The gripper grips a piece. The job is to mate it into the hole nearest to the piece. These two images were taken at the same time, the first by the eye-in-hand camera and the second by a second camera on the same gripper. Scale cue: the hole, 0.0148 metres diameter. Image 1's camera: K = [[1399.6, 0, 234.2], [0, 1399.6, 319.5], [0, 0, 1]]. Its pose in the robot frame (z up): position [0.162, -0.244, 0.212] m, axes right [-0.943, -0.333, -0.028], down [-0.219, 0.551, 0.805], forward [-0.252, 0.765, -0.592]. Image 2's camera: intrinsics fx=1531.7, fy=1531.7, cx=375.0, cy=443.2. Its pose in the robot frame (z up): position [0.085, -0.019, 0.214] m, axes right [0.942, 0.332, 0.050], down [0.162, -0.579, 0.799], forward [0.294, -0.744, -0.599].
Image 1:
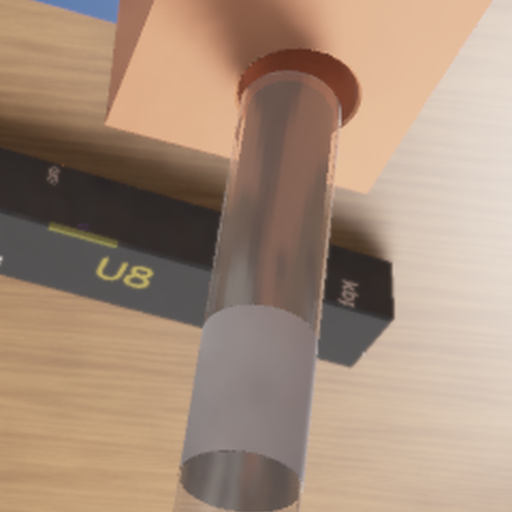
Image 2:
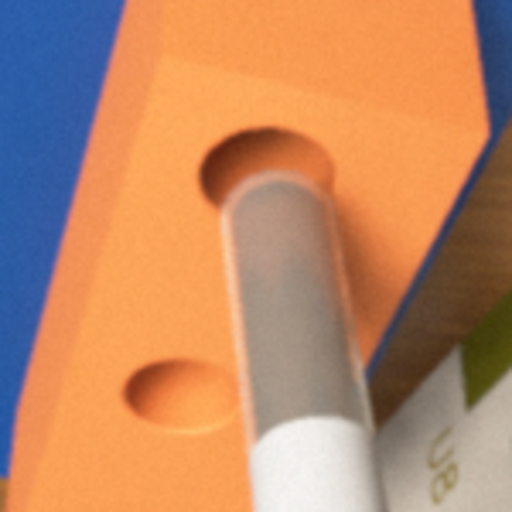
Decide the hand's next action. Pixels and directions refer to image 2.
Tilt the piece's tail end 5° left, pivoting on its leading end. Shift the piece 1 mm toward the camera. Then slide it straight in.
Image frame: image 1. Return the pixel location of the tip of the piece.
(291, 104)
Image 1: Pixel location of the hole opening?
(297, 96)
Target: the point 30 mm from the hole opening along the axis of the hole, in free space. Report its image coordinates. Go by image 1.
(297, 292)
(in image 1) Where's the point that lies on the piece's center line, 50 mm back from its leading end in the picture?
(242, 467)
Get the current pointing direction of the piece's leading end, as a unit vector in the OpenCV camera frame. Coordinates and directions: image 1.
[0.12, -0.81, 0.58]
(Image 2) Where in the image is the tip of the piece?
(276, 208)
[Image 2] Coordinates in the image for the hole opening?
(267, 180)
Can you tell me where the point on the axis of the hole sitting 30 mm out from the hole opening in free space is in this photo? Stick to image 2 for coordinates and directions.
(270, 394)
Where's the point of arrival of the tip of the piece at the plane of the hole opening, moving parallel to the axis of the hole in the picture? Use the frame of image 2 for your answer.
(276, 190)
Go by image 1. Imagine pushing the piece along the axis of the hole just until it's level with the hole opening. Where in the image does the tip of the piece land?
(291, 87)
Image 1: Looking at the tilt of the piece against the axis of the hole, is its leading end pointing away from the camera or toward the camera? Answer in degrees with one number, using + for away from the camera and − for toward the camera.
0
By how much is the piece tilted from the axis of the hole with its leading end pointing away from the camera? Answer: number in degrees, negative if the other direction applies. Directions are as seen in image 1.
0
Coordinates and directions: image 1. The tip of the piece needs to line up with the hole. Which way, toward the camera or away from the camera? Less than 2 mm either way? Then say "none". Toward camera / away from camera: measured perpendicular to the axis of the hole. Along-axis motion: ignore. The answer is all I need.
none
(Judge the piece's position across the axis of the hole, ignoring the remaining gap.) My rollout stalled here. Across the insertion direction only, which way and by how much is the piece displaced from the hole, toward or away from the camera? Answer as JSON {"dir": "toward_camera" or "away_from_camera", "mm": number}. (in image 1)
{"dir": "toward_camera", "mm": 1}
